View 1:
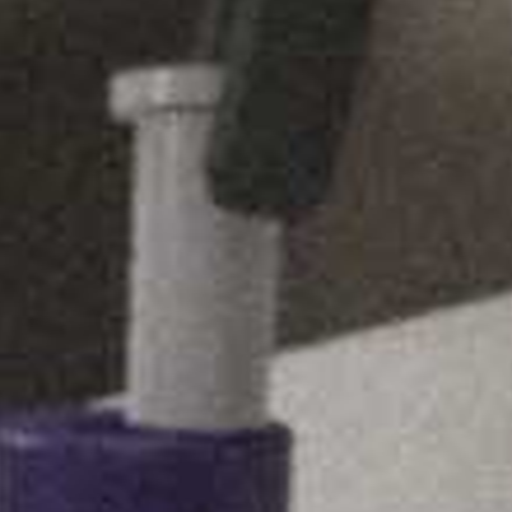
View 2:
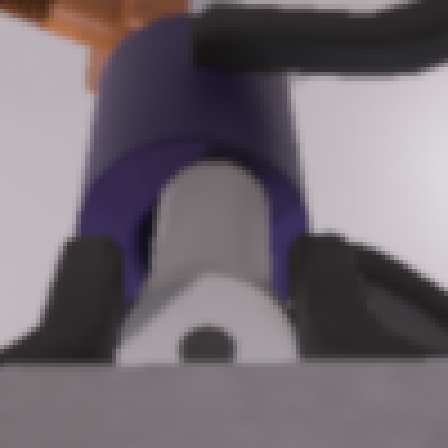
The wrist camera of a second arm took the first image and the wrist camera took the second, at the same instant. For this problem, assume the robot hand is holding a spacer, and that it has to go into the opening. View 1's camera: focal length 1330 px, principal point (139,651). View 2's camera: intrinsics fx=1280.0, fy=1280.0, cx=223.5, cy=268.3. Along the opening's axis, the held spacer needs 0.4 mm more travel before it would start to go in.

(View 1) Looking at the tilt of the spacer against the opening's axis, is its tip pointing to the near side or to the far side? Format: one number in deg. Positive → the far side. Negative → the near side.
-2

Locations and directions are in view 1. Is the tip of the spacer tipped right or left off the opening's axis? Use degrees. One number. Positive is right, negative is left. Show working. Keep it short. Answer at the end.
Tip at (197,422)
20 mm back along its center line: (211,118)
If it were straight, that would be at (204,117)
The difference has a component of 7.5 px right
At about 15.1 px/mm, that's 7.5 / 15.1 = 0.5 mm
Its rear end leans asin(0.5 / 20) = 1° that way, so its tip points left
Answer: -1

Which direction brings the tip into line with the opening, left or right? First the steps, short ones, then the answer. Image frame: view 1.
Tip at (197,422), opening at (141,423)
Gap along the axis ≈ 0.4 mm
Pushed straight in, it lands at (197,427)
Its miss has a component of 55.6 px right
Scale that way ≈ 14.06 px/mm
Offset = 55.6 / 14.06 = 4.0 mm
Answer: Left

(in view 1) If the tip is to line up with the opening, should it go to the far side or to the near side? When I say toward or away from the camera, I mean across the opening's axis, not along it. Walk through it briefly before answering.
View 1: tip at (197,422), opening at (141,423)
View 2: tip at (214,211), opening at (193,245)
Let g be the gap along the axis, d the offset away from view 1's camera, and s the offset to the right in view 1
s ≈ 4.0 mm
In view 1 it looks 0.2 mm out along the axis: 0.99 g + 0.13 d = 0.2
In view 2 it looks 1.9 mm across the axis (right is positive): -0.99 d + 0.11 s = 1.9
Solving: g = 0.4 mm, d = -1.5 mm
Answer: Far side
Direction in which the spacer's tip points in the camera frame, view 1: [-0.04, 0.96, 0.26]
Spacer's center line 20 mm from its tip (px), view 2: (208,335)
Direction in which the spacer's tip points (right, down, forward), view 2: [0.02, -0.51, 0.86]
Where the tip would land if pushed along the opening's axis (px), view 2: (214,209)
